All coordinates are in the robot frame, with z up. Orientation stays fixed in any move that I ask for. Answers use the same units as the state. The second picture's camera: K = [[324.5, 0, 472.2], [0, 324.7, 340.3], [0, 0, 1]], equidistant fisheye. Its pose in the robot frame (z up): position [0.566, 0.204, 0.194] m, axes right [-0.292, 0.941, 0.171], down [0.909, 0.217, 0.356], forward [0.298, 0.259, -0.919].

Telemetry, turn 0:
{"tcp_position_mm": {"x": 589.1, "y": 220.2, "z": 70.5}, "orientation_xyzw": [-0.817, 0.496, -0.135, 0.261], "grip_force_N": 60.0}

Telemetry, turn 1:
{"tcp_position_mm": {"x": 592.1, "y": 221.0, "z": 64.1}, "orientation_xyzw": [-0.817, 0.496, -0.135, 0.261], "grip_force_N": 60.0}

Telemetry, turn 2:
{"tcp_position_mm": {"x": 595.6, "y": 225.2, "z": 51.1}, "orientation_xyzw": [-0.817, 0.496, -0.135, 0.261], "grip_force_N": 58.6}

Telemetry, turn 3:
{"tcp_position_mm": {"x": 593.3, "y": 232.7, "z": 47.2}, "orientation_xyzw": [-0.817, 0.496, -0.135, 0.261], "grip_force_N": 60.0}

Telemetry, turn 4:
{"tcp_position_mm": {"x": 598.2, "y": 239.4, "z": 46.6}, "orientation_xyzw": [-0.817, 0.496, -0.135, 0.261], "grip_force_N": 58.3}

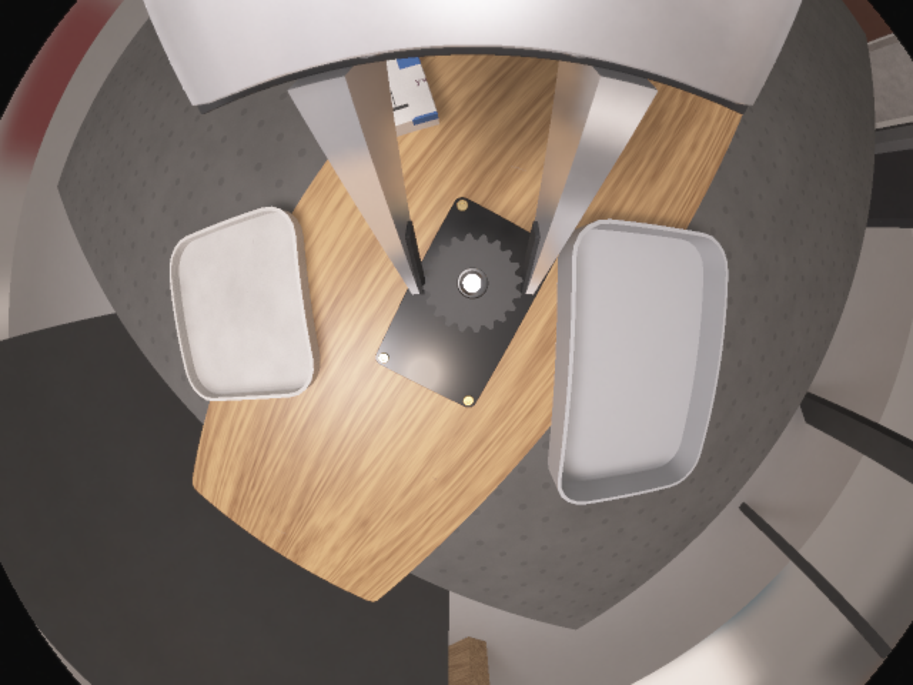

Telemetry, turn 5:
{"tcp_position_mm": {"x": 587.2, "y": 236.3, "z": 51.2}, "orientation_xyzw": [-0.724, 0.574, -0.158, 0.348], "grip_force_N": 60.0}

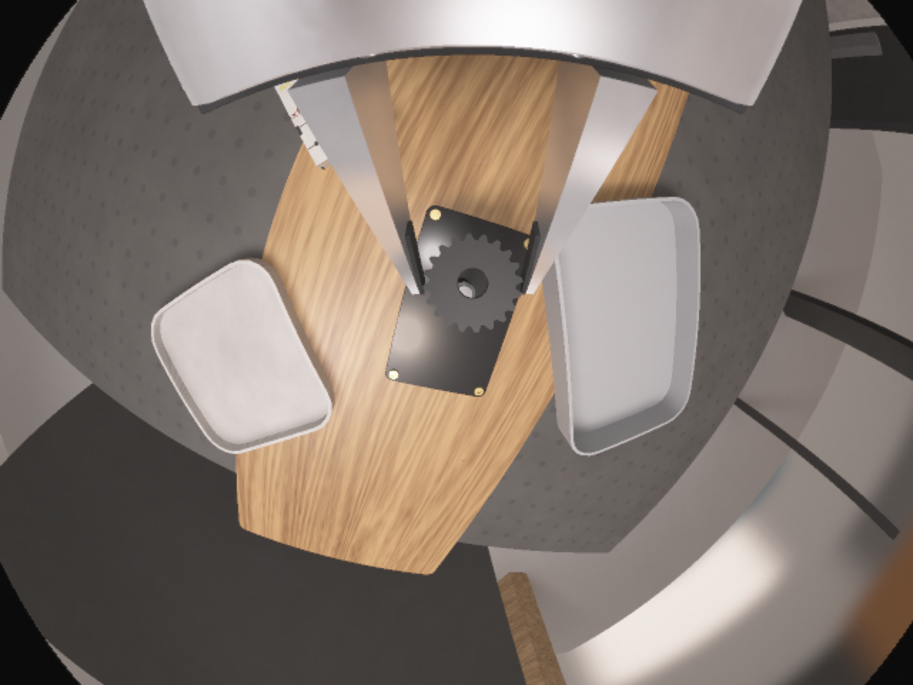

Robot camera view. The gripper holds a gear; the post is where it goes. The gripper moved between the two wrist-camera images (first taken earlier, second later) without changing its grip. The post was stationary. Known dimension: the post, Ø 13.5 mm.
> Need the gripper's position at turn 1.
{"x": 592.1, "y": 221.0, "z": 64.1}
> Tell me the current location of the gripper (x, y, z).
{"x": 587.2, "y": 236.3, "z": 51.2}
